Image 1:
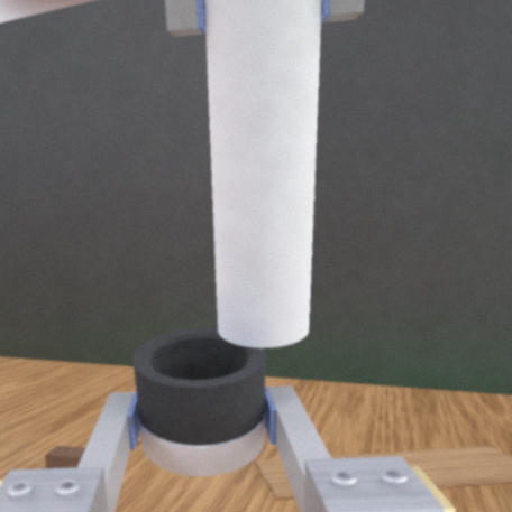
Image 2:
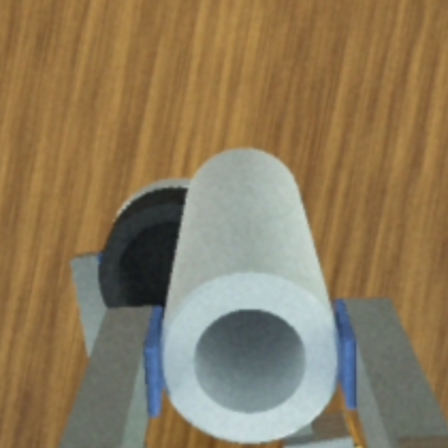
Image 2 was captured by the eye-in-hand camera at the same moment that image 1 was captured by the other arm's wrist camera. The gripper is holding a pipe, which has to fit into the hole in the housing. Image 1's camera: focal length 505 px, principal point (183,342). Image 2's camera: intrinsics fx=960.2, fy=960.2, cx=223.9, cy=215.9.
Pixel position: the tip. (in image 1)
(262,328)

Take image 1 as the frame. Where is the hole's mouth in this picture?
(199,354)

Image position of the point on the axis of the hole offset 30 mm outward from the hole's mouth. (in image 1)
(194,242)

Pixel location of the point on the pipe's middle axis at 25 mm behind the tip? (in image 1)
(262,243)

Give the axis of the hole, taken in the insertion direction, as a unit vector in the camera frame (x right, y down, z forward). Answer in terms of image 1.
[0.05, 0.91, 0.42]

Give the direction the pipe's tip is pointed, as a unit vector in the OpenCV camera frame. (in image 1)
[0.07, 0.91, 0.41]

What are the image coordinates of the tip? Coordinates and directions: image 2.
(242,203)

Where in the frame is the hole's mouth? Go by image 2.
(173,277)

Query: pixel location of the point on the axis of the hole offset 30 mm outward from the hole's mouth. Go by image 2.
(167,325)

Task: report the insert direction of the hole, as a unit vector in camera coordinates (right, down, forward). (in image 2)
[-0.01, -0.26, 0.96]

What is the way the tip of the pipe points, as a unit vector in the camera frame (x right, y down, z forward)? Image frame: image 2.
[0.01, -0.26, 0.96]

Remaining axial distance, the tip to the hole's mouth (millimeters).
0.3 mm

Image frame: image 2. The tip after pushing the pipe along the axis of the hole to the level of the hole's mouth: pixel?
(242,203)

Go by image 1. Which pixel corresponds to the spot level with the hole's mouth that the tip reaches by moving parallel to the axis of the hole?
(262,329)

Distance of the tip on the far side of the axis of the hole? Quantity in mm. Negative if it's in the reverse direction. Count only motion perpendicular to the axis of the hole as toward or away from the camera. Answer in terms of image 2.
-18.3

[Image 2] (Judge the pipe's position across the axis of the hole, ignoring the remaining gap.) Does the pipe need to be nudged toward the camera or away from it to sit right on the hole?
Away from it

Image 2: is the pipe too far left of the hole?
no

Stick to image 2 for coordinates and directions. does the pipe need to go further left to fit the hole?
yes

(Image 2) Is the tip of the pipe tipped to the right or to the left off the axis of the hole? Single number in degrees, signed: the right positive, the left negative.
+1

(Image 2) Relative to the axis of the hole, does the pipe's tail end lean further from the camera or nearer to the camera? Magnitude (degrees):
0°
